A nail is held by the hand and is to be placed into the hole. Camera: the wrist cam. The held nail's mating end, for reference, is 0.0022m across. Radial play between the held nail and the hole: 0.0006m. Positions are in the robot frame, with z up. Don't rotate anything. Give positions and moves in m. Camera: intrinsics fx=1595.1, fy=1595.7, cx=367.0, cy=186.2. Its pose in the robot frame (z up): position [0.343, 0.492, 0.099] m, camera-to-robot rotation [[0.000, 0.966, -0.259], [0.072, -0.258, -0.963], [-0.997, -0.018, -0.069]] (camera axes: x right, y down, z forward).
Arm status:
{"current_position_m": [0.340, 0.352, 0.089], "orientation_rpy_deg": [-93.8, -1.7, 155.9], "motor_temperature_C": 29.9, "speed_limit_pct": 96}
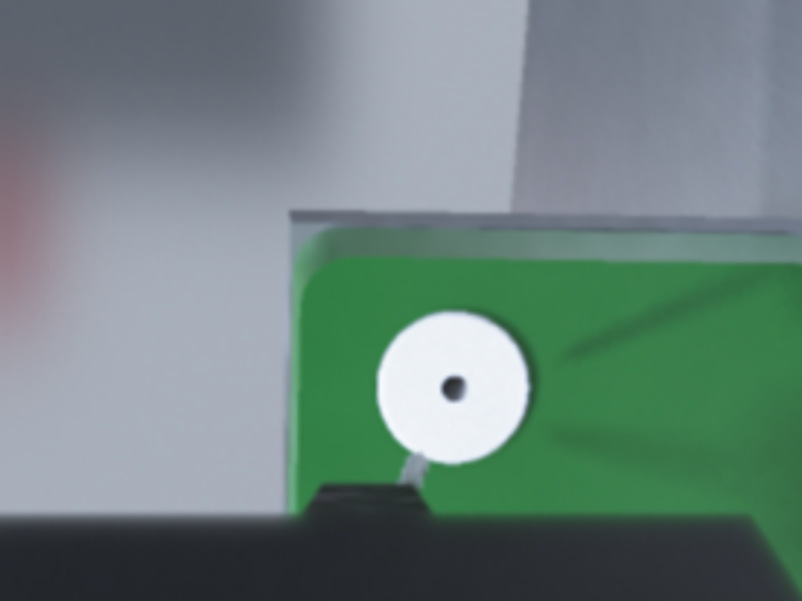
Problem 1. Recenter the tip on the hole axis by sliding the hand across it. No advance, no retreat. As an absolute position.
[0.336, 0.353, 0.084]
